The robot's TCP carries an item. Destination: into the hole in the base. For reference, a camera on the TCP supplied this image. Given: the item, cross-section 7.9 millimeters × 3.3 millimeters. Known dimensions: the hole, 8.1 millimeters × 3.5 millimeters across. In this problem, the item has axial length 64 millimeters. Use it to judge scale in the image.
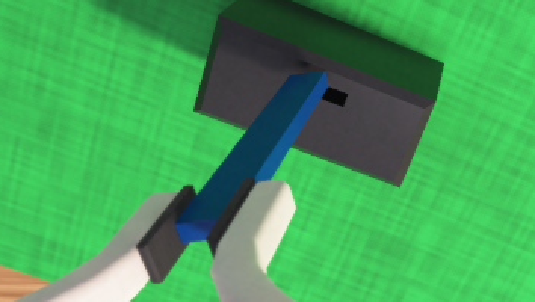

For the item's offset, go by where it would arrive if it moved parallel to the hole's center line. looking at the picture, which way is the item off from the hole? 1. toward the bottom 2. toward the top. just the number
2
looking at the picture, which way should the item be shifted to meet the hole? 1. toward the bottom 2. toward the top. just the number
1
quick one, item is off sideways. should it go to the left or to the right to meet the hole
to the right
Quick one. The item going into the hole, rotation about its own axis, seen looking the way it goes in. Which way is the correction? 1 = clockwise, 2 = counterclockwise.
1
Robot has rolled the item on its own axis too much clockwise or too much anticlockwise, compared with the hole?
anticlockwise
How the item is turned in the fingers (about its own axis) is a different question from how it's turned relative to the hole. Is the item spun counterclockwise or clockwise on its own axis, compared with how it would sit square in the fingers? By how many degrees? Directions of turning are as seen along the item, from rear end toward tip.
0°
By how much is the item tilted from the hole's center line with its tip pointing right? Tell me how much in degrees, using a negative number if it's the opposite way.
0
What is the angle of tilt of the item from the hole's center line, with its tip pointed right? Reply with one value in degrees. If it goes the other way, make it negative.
0
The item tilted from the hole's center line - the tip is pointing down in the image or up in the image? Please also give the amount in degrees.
0°
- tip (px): (309, 80)
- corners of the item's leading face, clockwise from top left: (289, 74), (325, 70), (329, 85), (293, 89)
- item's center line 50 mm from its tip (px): (235, 187)
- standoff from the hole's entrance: 0.39 cm
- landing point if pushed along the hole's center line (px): (313, 74)
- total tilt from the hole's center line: 0°
